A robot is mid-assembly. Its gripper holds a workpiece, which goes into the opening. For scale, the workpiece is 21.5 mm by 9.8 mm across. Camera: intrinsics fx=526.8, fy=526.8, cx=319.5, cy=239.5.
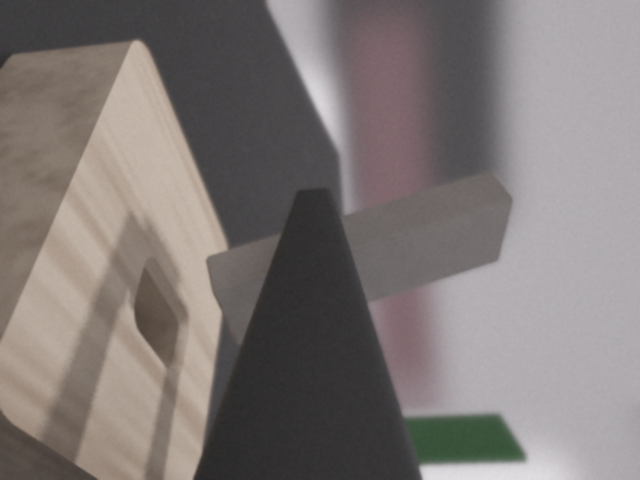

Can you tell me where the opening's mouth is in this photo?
(165,319)
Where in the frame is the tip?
(221,303)
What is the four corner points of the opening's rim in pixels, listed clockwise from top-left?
(150,260), (187,322), (178,373), (135,315)
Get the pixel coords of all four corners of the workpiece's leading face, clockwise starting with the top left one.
(205,259), (229,312), (236,343), (211,291)
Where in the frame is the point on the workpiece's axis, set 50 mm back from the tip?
(442,234)
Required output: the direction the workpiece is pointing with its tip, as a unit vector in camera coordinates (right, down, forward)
[-0.95, 0.29, -0.11]
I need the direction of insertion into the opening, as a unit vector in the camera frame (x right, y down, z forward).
[-0.99, 0.07, 0.10]
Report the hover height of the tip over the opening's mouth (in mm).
14.1 mm
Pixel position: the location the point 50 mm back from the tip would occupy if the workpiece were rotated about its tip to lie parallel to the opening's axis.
(465,288)
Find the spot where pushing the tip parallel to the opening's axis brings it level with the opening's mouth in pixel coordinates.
(156,307)
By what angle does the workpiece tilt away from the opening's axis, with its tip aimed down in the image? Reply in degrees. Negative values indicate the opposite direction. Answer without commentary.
14
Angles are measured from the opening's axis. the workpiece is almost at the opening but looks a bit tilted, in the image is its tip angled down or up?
its tip is angled down.
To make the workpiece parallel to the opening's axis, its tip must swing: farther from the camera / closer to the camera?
Farther
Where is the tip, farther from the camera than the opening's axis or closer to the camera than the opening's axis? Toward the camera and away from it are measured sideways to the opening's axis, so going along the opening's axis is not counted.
Closer
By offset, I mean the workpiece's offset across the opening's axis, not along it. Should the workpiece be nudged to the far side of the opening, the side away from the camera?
Yes
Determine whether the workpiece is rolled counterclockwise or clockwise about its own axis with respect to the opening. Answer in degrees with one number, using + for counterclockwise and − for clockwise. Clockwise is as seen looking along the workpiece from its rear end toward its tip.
0
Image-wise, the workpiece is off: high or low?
High
